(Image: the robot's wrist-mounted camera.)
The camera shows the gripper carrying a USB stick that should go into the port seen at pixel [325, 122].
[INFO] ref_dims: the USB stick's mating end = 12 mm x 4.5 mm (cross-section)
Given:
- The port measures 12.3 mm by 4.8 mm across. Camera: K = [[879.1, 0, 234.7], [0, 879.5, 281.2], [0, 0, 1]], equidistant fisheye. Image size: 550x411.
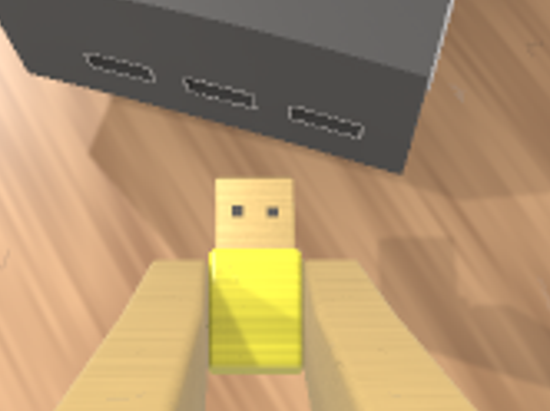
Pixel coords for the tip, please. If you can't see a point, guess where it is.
(254,182)
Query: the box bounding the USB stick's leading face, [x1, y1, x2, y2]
[215, 177, 293, 188]
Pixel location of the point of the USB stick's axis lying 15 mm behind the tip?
(255,274)
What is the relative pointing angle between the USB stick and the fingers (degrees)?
55
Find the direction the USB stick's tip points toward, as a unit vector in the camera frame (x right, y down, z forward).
[0.00, -0.96, 0.28]
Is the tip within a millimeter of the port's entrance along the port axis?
No
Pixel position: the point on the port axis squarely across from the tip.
(295,209)
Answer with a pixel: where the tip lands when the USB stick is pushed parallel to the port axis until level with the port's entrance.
(286,93)
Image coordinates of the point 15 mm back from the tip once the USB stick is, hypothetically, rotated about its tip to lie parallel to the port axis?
(223,270)
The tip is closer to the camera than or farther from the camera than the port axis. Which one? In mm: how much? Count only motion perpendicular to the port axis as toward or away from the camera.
5.6 mm closer
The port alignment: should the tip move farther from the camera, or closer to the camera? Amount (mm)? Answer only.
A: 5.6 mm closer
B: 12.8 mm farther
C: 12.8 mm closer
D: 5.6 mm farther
D
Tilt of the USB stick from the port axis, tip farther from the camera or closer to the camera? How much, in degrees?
3 deg farther
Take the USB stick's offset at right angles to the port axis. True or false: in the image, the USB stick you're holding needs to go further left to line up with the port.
False
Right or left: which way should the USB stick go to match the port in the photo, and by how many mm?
Right, 7.6 mm
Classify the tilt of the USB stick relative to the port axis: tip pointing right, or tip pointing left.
Left
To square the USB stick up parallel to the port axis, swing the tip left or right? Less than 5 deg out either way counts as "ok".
Right
